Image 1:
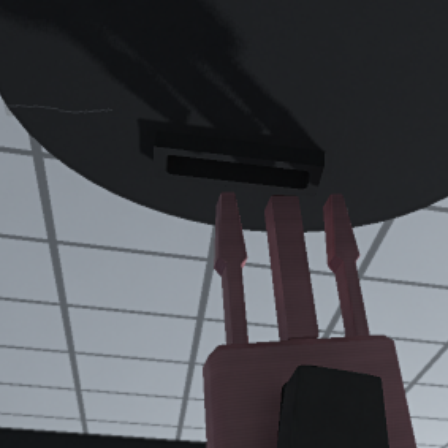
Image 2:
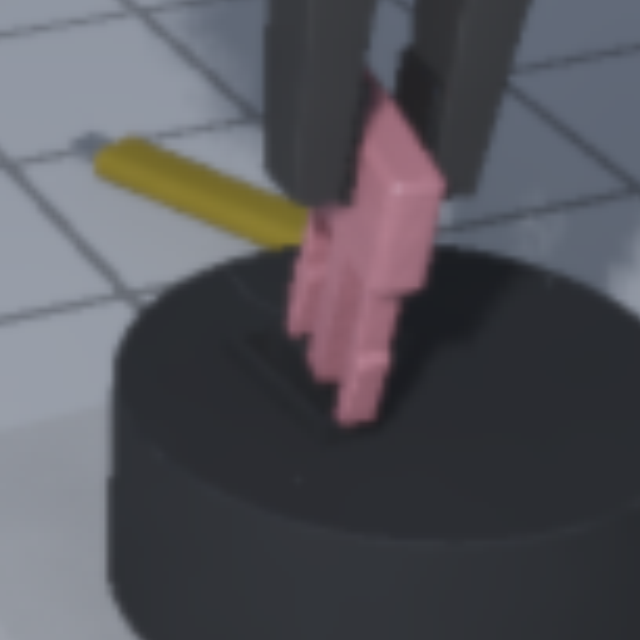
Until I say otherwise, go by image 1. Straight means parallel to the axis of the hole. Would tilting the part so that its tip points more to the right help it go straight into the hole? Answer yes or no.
yes
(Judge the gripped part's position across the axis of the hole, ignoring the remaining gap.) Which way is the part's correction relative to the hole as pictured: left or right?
Left
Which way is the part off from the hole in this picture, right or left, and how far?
Right, 6.4 mm
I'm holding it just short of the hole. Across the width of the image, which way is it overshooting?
To the right.
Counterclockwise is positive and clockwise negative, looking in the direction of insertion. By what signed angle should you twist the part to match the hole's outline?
+8°
